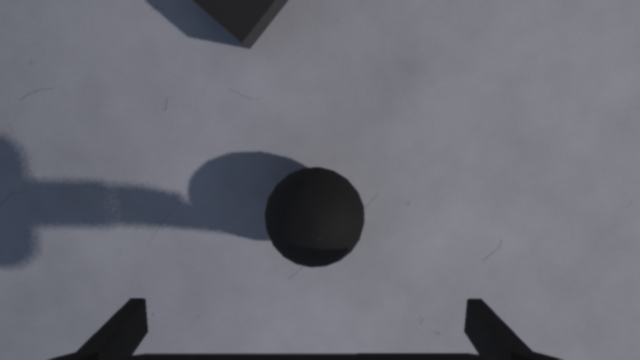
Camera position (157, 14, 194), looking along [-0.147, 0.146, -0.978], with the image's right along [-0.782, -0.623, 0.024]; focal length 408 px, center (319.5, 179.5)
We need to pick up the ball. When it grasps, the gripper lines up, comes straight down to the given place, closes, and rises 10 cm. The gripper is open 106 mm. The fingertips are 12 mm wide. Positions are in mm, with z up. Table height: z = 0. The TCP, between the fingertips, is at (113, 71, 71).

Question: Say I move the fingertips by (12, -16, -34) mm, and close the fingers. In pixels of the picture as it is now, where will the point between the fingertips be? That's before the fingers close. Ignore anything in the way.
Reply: (309, 225)

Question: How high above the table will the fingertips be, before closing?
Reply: 36 mm

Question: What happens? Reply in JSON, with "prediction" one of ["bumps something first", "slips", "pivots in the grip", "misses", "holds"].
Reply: {"prediction": "slips"}
